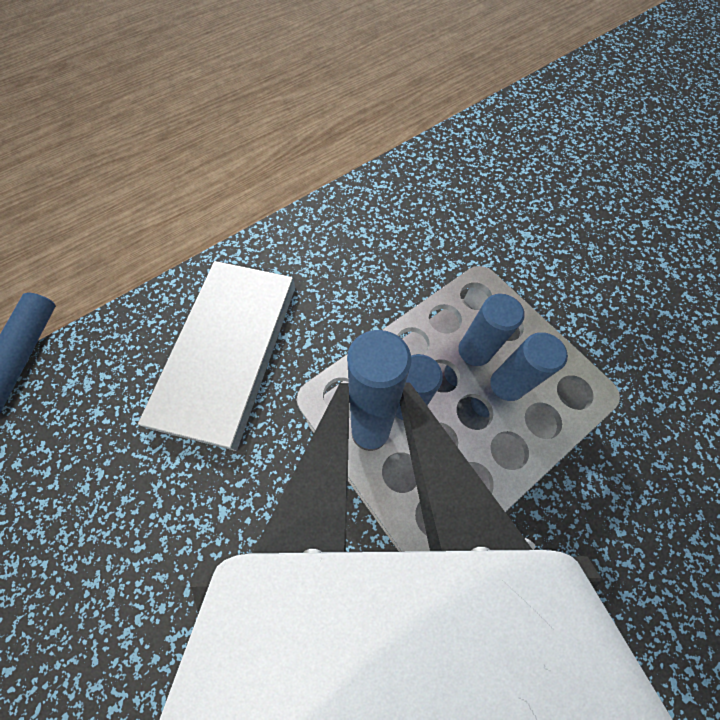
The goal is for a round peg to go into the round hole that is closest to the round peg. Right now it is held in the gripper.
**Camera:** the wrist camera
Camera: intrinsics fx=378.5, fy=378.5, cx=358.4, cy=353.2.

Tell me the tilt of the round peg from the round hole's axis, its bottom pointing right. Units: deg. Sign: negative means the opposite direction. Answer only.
0

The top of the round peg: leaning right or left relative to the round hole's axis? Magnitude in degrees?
0°

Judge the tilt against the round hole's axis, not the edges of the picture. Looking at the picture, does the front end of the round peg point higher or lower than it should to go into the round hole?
lower

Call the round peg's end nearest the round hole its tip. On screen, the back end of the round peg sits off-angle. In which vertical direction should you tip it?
Down

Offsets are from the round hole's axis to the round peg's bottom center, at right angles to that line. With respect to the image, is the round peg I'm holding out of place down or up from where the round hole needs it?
down

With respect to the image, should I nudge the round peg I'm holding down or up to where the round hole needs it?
up

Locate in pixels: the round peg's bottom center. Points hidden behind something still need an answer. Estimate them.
(370, 430)

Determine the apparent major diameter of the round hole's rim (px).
38 px

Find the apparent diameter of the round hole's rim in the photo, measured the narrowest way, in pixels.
37 px

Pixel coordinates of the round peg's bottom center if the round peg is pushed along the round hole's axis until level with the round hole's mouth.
(370, 433)
